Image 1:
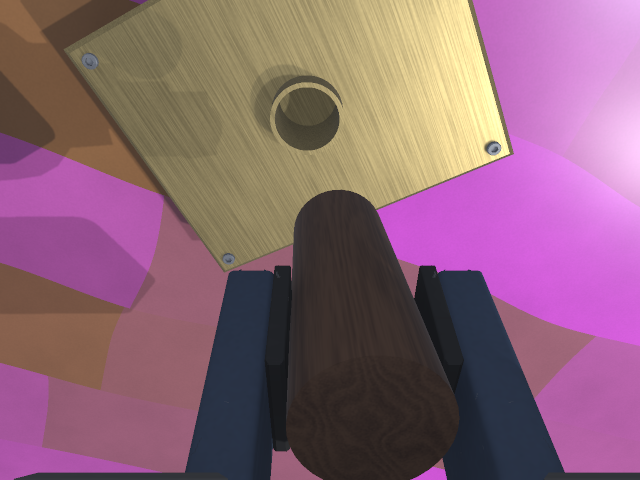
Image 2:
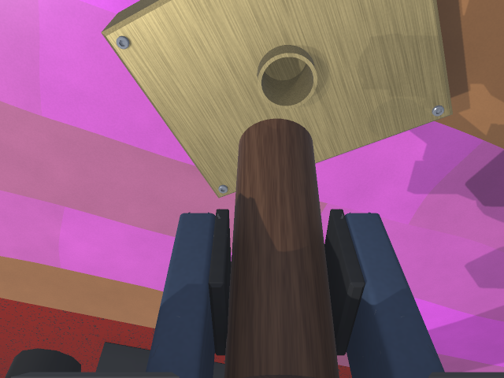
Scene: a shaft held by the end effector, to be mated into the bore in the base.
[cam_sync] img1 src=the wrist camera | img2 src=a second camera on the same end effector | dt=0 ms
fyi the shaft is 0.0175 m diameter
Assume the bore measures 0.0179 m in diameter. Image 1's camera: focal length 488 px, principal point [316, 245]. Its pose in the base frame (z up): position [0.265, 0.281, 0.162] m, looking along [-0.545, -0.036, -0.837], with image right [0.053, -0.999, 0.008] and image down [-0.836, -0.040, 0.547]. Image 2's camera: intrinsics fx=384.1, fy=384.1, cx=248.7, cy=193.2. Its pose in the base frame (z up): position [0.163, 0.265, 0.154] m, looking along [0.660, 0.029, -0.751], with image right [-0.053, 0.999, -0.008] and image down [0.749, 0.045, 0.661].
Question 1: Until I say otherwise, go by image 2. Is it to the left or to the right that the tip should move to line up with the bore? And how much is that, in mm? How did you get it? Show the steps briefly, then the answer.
Tip at [275, 147], bore at [287, 82]
Gap along the axis ≈ 48.5 mm
Pushed straight in, it lands at [269, 64]
Its miss has a component of 15.8 px to the left
Scale that way ≈ 2.98 px/mm
Offset = 15.8 / 2.98 = 5.3 mm
Answer: right, 5.3 mm

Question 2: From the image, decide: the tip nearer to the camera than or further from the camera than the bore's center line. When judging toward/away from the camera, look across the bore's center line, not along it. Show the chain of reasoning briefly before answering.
Image 2: tip at [275, 147], bore at [287, 82]
Image 1: tip at [337, 231], bore at [307, 120]
Let g be the gap along the axis, d the offset away from image 2's camera, and s the offset to the right in image 2
s ≈ -5.3 mm
In image 2 it looks 14.1 mm out along the axis: 0.43 g + 0.9 d + 0.04 s = 14.1
In image 1 it looks 21.4 mm out along the axis: 0.32 g - 0.93 d + 0.18 s = 21.4
Solving: g = 48.6 mm, d = -7.3 mm
Answer: nearer

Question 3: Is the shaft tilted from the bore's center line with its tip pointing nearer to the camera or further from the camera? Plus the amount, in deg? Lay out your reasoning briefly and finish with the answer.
If it were straight, the shaft would be seen about 35° from end-on
It's seen about 44° from end-on
Its back end leans 44 - 35 = 9° further from the camera, so its tip points nearer to the camera
Answer: nearer, 9°
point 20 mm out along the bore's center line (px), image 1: [306, 147]
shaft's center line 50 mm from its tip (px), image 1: [369, 409]
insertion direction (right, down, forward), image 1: [-0.01, -0.55, 0.84]
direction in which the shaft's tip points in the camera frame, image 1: [-0.03, -0.40, 0.92]
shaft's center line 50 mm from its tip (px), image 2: [281, 373]
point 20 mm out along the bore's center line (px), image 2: [291, 111]
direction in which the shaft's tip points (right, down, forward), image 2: [0.03, -0.77, 0.63]
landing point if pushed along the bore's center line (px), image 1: [330, 142]
